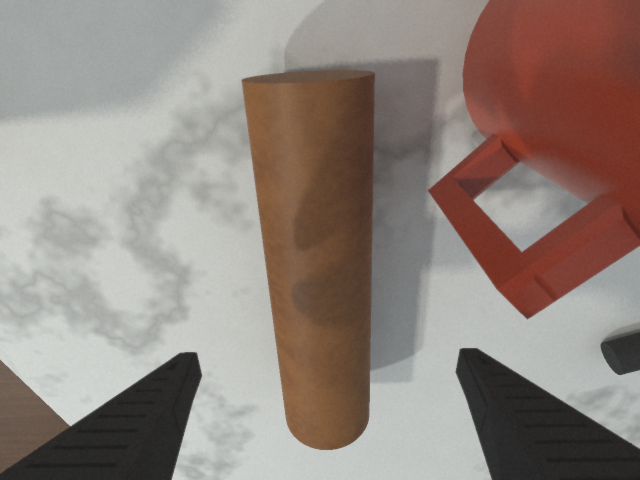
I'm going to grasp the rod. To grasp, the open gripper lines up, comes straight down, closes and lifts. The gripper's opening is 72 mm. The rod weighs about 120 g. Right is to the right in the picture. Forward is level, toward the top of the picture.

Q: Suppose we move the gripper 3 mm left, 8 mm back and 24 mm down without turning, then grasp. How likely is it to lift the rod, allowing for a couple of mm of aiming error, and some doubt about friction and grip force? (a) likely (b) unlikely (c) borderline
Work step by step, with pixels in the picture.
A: Open fingertips: (213, 329) and (422, 326)
Their height above the table: 47 mm
Way in: clear.
Between the pads: nothing. They close 6 mm short of it.
Answer: b
